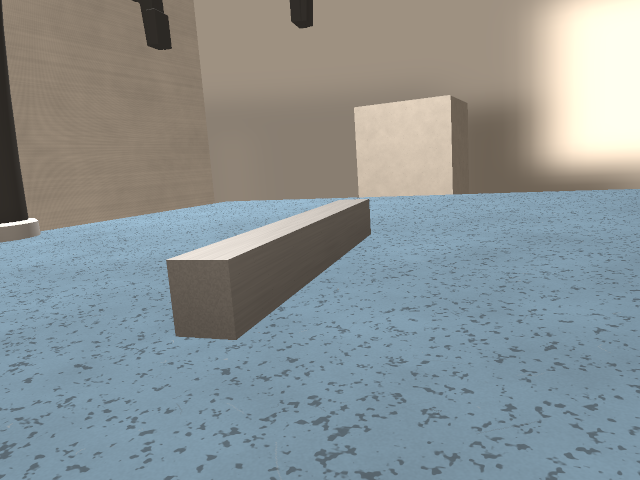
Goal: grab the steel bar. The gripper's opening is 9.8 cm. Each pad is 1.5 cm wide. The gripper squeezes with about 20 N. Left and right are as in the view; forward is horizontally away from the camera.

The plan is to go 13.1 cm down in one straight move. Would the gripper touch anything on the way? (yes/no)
yes
